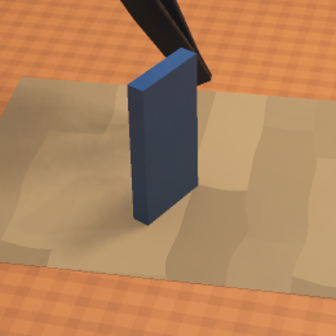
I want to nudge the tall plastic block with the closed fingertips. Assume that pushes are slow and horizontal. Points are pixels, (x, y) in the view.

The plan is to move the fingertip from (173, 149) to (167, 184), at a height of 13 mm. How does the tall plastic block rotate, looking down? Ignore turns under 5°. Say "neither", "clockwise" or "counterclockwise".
clockwise
